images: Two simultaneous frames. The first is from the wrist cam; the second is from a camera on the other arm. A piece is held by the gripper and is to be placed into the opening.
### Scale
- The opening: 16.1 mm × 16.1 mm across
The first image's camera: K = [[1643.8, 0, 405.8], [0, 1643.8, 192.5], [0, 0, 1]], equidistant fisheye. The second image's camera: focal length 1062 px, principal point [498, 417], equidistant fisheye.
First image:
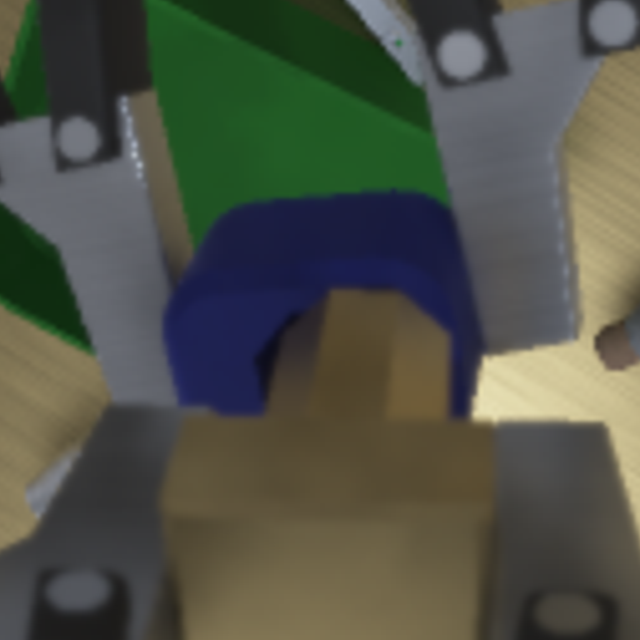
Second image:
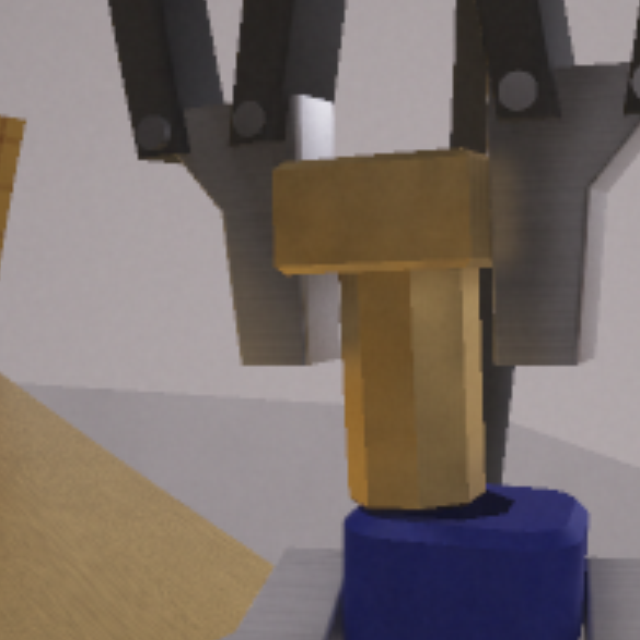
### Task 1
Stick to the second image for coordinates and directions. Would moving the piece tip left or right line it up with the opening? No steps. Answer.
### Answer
right
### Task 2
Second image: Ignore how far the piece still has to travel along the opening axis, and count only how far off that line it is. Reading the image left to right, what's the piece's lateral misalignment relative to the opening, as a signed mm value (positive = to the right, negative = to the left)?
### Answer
-4 mm
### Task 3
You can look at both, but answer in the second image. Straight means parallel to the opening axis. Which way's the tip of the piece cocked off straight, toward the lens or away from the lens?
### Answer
Toward
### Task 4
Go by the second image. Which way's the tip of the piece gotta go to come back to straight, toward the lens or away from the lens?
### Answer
Away
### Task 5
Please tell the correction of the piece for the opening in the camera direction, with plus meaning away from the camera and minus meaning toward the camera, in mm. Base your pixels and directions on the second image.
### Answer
+2 mm
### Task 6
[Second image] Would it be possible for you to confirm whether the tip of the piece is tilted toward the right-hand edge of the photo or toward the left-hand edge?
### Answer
It is tilted toward the right-hand edge.
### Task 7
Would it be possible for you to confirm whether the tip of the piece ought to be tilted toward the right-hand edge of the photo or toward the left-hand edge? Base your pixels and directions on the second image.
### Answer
It ought to be tilted toward the left-hand edge.
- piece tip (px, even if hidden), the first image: [367, 360]
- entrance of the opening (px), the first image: [338, 382]
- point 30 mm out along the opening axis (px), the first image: [279, 561]
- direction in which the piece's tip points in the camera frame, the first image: [0.05, -0.41, 0.91]
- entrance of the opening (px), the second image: [448, 501]
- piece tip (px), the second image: [417, 499]
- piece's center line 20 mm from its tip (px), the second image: [411, 340]
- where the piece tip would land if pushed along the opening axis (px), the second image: [417, 504]
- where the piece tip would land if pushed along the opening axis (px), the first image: [368, 356]
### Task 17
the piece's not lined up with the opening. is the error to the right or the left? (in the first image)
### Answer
to the right
